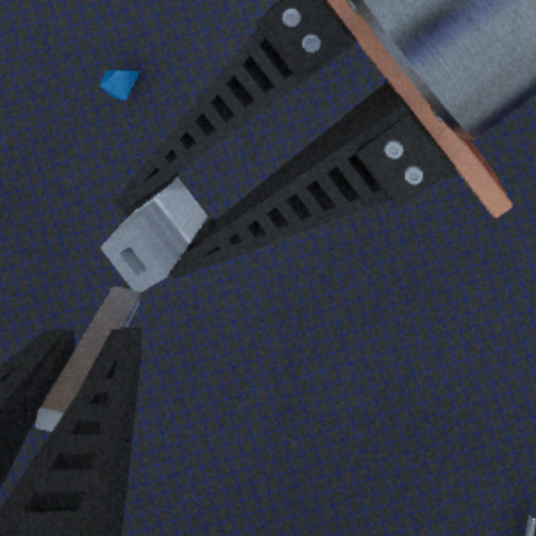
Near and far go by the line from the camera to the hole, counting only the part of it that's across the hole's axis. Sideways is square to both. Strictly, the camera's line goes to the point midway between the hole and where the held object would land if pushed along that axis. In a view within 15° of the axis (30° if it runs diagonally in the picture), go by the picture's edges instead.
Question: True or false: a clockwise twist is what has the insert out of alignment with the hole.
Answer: False
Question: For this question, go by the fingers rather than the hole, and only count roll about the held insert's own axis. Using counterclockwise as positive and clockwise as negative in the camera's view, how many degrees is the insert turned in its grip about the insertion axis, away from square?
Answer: -14.1°
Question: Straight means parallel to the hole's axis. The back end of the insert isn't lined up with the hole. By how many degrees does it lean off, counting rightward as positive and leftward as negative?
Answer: +5.7°
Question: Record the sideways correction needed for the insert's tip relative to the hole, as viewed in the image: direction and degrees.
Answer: Right, 5.7°
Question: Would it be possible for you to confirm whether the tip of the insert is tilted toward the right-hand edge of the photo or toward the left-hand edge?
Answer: It is tilted toward the left-hand edge.
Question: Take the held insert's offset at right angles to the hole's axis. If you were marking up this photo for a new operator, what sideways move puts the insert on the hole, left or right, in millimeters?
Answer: Left, 3.7 mm
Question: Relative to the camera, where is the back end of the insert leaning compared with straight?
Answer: Toward the camera
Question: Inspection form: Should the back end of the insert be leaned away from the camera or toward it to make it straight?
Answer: The back end should be leaned 17.2° away from the camera.
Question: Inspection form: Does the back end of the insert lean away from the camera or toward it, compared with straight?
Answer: The back end leans 17.2° toward the camera.
